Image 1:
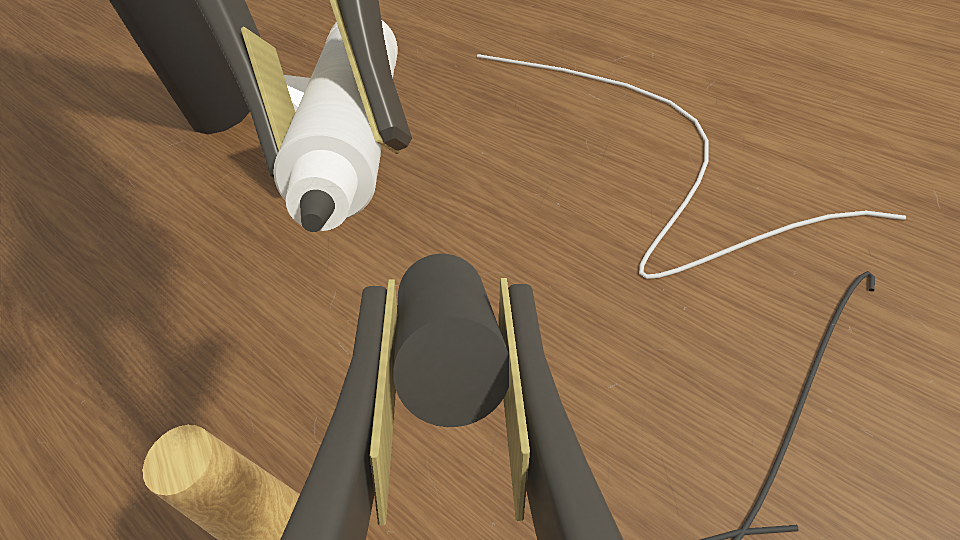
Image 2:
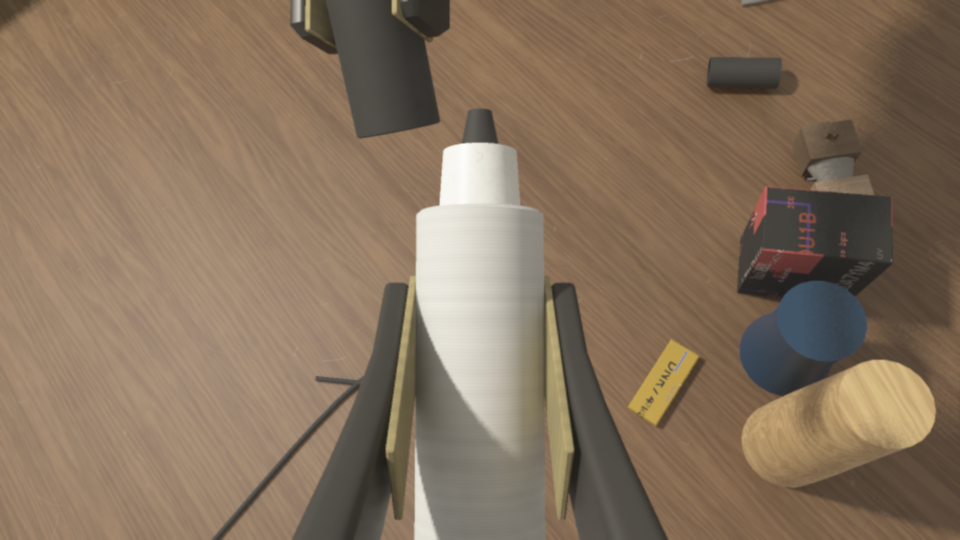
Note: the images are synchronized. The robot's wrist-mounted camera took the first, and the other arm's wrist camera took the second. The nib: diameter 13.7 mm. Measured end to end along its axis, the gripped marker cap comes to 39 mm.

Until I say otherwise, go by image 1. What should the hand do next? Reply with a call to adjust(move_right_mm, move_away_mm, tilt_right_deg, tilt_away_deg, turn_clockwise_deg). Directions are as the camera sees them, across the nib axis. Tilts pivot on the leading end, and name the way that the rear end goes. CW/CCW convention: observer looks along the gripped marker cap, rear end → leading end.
adjust(-26.6, -11.0, 1, 21, 0)
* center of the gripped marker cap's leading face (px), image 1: x=441, y=295
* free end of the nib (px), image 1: x=312, y=223
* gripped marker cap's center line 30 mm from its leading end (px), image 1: x=449, y=350
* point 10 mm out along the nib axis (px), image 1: x=303, y=252
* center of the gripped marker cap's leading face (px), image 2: x=399, y=130
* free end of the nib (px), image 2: x=480, y=111
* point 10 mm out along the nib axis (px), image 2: x=480, y=54
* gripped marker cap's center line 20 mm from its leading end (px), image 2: x=377, y=28
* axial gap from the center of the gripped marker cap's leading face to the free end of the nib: 3.2 mm
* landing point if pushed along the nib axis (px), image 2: x=399, y=145
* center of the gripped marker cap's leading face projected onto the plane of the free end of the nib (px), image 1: x=441, y=285
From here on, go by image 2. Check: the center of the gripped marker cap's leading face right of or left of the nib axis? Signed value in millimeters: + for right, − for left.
-15.0
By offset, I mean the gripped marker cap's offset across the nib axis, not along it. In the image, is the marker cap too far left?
Yes
